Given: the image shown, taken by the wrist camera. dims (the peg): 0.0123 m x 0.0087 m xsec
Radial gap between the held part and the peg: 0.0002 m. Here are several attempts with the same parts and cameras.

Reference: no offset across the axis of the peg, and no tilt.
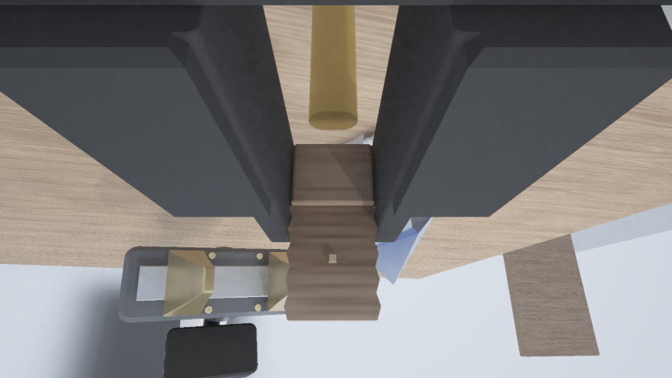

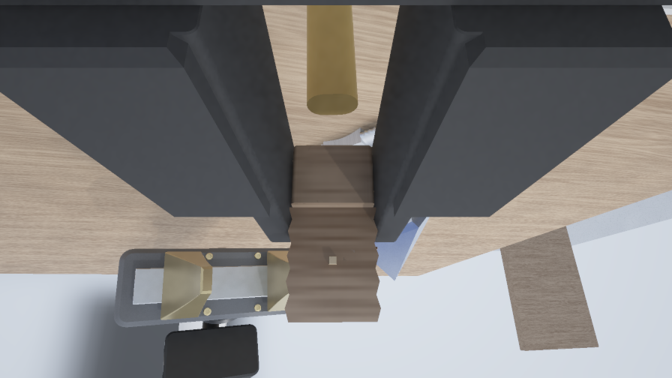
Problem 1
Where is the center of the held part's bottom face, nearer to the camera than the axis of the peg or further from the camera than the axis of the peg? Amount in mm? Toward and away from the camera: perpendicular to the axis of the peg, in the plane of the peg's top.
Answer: 5 mm further

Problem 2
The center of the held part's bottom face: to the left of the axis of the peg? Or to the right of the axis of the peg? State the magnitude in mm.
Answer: 0 mm

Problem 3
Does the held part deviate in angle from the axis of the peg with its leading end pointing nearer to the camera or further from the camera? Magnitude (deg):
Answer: 2 degrees nearer

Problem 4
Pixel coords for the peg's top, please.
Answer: [332, 104]

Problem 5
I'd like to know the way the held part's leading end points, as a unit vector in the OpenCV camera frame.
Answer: [0.00, -0.94, 0.34]

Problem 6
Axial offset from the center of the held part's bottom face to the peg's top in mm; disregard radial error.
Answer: 12 mm
